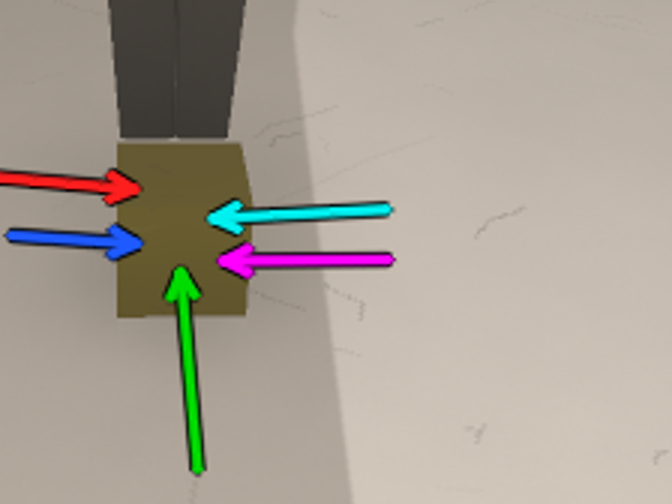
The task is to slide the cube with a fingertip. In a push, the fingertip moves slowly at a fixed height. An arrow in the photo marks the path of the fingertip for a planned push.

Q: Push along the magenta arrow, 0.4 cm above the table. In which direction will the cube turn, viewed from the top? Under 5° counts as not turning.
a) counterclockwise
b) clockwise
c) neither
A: c
